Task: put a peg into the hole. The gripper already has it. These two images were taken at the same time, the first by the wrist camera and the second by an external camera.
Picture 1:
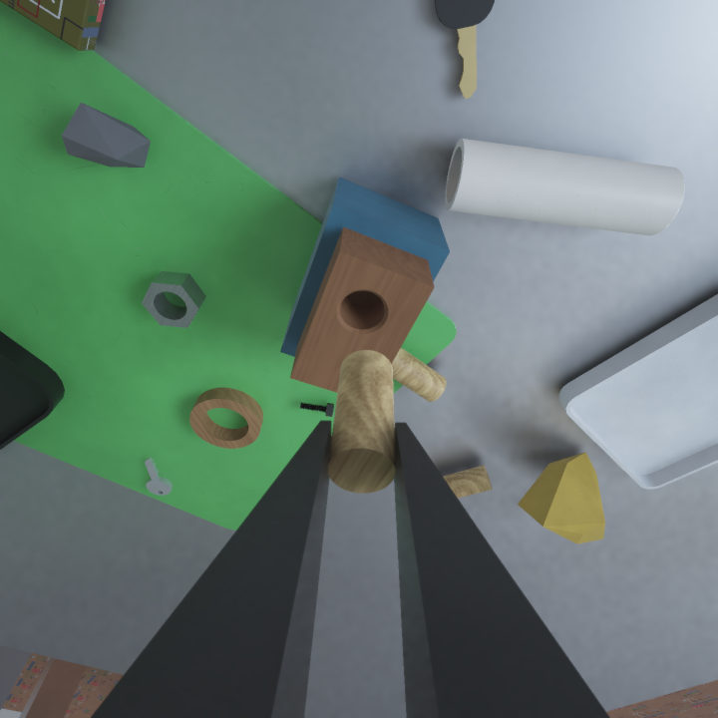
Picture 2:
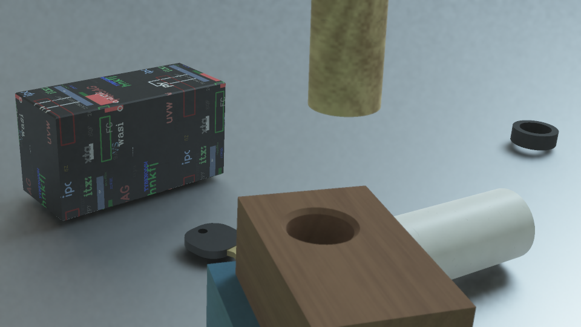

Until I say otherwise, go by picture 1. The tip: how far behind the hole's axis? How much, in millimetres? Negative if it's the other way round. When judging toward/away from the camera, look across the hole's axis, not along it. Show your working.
Picture 1: tip at (366, 371), hole at (362, 312)
Picture 2: tip at (344, 104), hole at (320, 225)
Let g be the gap along the axis, d the offset away from picture 1's camera, and s the offset to the right in picture 1
s ≈ 2.0 mm
In picture 1 it looks 19.6 mm out along the axis: 0.51 g + 0.86 d - 0.01 s = 19.6
In picture 2 it looks 29.2 mm out along the axis: 0.89 g - 0.34 d + 0.31 s = 29.2
Solving: g = 33.3 mm, d = 3.1 mm
So: 3.1
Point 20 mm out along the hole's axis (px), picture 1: (361, 341)
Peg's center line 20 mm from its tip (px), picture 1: (364, 412)
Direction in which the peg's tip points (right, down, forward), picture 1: [0.05, -0.58, 0.81]
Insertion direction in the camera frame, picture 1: [0.02, -0.60, 0.80]
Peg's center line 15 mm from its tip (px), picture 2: (347, 43)
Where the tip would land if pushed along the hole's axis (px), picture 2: (333, 227)
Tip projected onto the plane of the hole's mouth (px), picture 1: (367, 318)
